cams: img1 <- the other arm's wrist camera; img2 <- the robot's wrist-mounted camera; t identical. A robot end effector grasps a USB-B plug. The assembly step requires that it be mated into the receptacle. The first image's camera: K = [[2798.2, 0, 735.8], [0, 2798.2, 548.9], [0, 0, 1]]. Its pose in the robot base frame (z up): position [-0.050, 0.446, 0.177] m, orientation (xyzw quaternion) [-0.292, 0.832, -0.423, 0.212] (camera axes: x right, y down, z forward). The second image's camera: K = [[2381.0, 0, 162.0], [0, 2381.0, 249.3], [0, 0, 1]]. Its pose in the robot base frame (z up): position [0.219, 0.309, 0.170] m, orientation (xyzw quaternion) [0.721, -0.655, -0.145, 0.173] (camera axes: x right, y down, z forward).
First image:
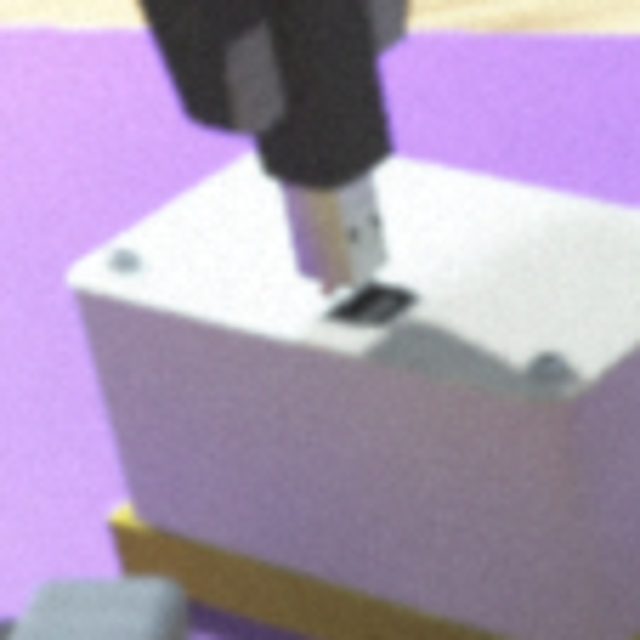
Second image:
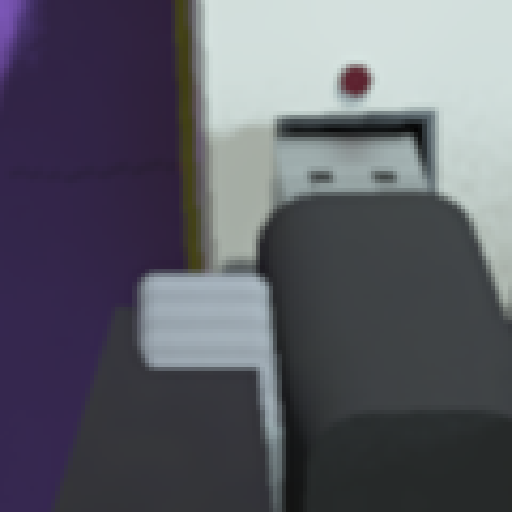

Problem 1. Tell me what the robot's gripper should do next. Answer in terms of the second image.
Roll the USB-B plug 3 degrees counterclockwise, as seen from its back end. Shift the USB-B plug 1.2 mm right and 1.5 mm away from the camera. Then push it straight in.

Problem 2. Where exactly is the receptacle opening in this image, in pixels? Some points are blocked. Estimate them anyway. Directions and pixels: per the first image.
[374, 305]

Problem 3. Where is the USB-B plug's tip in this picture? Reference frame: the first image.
[348, 270]

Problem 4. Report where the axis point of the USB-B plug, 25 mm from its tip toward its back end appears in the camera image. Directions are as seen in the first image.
[305, 45]

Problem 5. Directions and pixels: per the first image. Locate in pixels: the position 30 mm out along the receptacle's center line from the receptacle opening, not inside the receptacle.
[320, 40]

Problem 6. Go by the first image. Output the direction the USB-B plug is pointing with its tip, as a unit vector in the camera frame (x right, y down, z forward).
[0.10, 0.84, 0.54]

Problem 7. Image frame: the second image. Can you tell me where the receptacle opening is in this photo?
[357, 180]

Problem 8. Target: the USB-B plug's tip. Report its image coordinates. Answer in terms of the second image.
[339, 194]

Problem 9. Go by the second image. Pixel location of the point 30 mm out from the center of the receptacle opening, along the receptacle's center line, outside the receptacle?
[412, 434]

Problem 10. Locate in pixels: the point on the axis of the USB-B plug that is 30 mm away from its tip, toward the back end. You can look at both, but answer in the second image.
[406, 459]

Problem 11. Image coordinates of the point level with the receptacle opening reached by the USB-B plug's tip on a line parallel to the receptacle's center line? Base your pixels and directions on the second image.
[333, 162]

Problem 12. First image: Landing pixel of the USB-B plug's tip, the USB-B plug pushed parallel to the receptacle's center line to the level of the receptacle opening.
[356, 309]

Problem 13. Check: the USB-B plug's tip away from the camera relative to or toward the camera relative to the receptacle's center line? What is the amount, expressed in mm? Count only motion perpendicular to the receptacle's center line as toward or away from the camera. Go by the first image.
toward, 0.1 mm

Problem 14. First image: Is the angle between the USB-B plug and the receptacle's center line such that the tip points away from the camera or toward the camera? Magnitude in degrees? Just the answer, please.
toward, 1 degree
